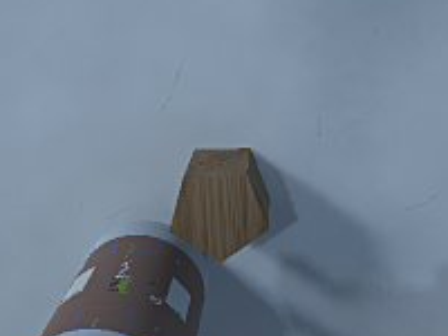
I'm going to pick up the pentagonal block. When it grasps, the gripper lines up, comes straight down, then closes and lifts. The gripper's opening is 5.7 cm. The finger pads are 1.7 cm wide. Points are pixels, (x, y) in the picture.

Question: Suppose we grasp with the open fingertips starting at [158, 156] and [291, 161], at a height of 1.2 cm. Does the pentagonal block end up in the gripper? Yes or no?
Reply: Yes
